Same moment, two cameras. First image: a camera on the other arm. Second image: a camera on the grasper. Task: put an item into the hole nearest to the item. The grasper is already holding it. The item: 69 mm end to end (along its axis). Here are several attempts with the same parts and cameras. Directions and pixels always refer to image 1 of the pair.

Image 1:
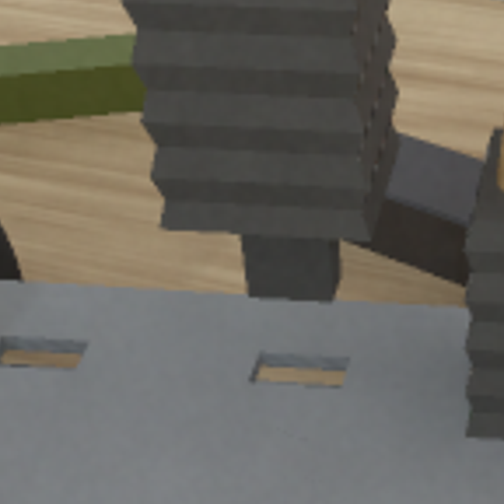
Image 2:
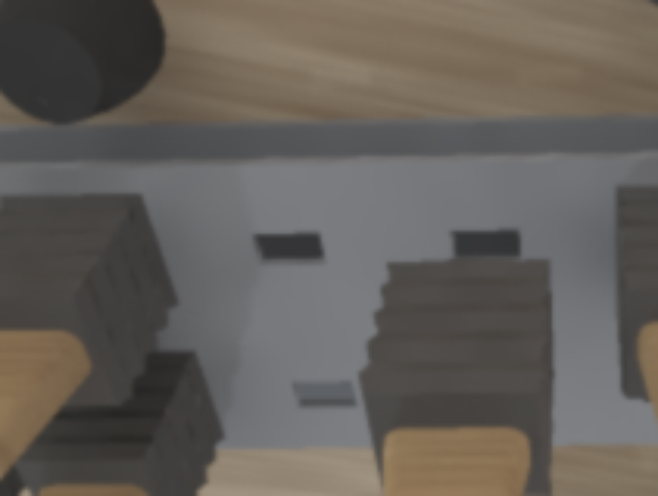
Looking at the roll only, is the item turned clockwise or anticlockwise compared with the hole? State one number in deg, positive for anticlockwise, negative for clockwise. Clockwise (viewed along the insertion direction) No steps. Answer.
0
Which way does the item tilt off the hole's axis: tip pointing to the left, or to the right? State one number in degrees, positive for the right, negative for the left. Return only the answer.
0
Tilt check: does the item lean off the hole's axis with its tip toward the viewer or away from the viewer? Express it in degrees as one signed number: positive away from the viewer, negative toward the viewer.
0
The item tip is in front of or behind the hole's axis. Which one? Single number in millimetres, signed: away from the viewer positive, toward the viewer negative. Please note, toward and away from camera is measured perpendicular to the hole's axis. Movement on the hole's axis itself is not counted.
1.9
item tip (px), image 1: [295, 288]
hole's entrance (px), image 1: [299, 369]
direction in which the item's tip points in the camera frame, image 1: [0.01, 0.71, 0.70]

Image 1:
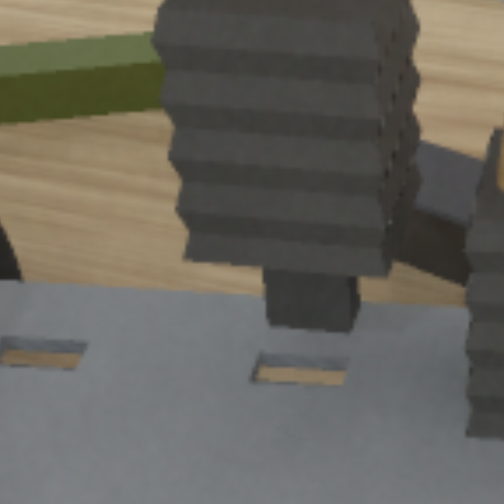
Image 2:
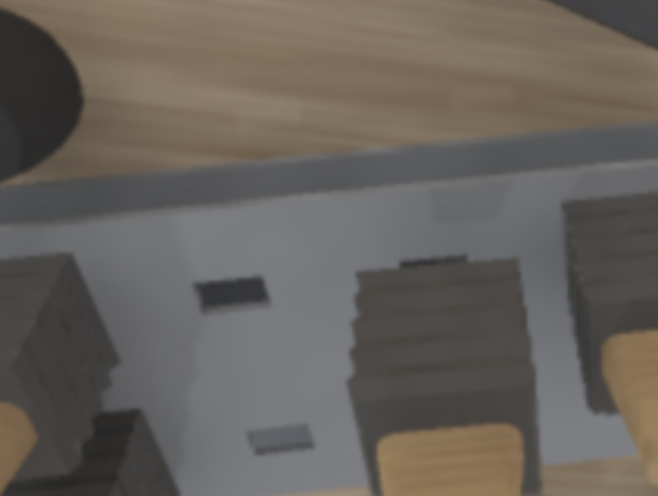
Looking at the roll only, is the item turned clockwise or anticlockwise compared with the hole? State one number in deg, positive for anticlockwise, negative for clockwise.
-2
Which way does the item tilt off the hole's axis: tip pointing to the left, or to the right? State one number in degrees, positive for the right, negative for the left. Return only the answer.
-1
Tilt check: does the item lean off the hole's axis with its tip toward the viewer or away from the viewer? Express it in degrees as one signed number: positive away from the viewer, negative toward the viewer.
0
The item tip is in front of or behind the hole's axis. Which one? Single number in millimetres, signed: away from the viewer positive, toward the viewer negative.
2.5
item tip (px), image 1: [314, 318]
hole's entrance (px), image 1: [299, 369]
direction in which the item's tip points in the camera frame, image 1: [0.00, 0.71, 0.70]

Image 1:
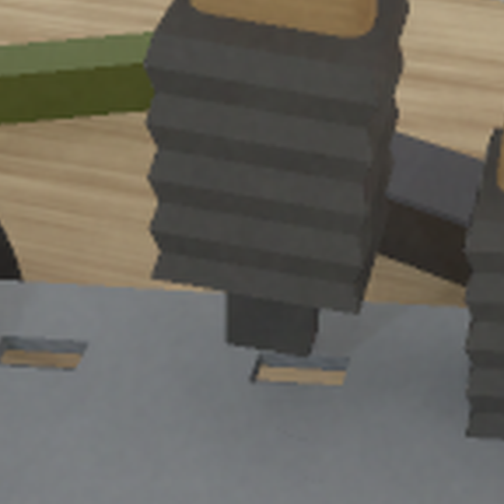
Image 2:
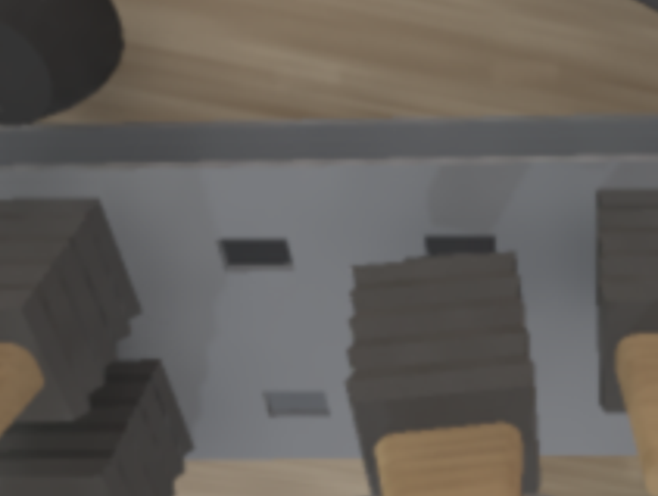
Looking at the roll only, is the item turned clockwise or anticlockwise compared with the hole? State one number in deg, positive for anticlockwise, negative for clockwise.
0
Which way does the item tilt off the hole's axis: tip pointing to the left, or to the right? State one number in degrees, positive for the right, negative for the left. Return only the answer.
-7
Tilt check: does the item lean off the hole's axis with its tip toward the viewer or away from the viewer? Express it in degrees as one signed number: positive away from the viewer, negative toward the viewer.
3
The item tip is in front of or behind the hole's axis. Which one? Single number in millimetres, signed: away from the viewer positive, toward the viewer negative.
0.9
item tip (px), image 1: [271, 339]
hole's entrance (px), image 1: [299, 369]
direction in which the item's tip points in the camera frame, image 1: [-0.12, 0.69, 0.72]

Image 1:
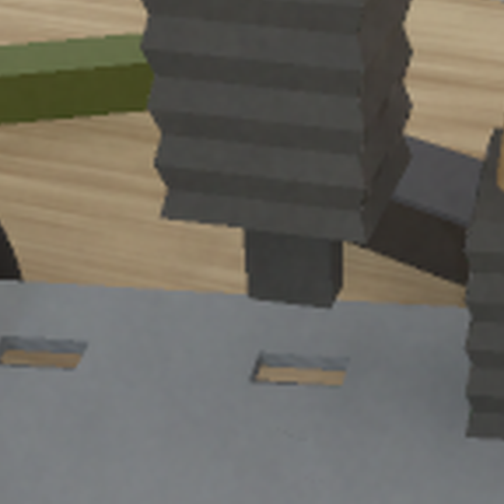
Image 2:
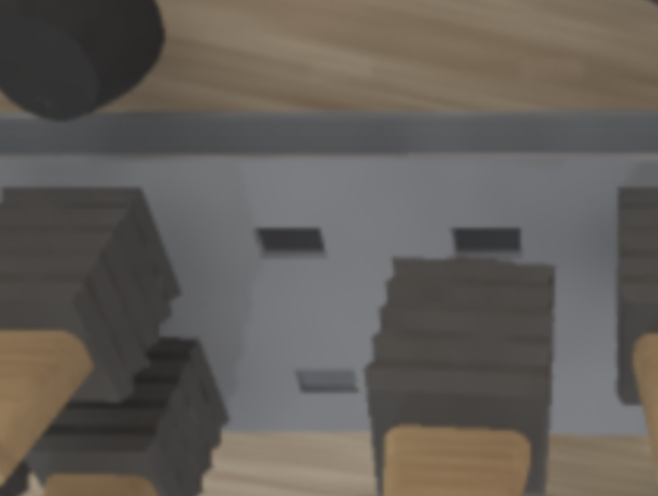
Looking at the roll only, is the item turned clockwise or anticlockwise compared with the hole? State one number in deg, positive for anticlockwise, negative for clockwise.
-4
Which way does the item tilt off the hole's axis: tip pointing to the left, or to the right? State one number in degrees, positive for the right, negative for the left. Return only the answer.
-3
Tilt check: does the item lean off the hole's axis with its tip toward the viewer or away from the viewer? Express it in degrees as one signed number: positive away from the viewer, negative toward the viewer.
-3
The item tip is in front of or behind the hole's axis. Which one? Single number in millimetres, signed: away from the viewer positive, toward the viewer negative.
1.6
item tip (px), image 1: [296, 294]
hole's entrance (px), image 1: [299, 369]
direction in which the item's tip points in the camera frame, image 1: [-0.02, 0.76, 0.65]

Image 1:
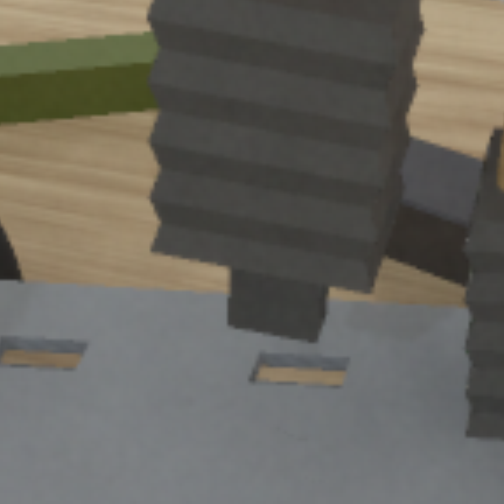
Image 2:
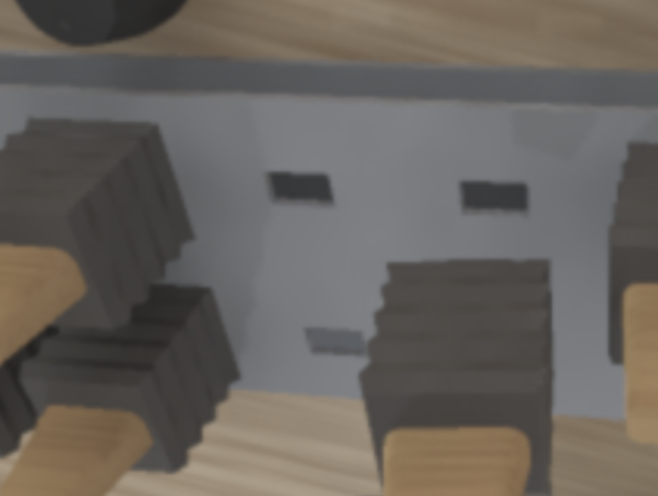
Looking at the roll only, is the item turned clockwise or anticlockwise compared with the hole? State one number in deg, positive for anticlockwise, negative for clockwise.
-1
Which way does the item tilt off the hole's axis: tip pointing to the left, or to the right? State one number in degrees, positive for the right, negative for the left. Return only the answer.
-8
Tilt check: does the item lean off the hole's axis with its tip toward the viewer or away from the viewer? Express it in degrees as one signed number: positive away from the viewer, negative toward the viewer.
2
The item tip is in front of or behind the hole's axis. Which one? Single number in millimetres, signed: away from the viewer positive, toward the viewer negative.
-6.8
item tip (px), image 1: [277, 323]
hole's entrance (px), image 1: [299, 369]
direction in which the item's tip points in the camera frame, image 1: [-0.13, 0.70, 0.71]

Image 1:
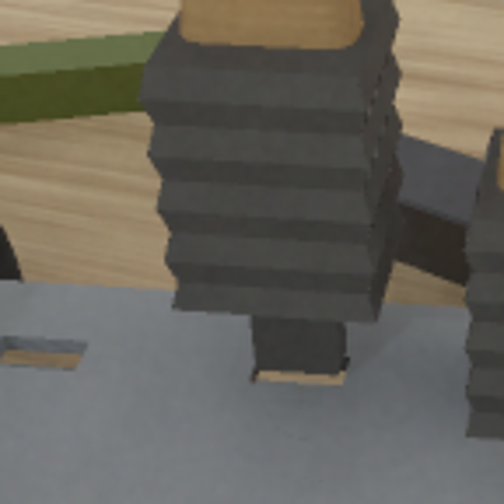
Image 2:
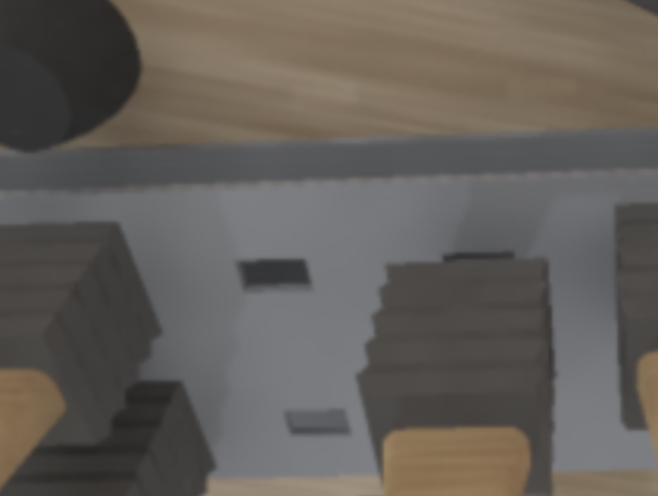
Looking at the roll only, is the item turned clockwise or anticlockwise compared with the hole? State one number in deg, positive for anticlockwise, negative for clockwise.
0
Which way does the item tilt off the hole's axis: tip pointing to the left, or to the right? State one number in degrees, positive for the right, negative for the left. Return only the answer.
-1
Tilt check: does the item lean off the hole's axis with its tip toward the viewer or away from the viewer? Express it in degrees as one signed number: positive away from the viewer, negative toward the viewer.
0
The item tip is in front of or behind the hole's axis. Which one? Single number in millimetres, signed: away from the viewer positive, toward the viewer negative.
0.2
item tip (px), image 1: [301, 361]
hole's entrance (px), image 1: [299, 369]
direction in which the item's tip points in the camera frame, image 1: [0.00, 0.72, 0.70]
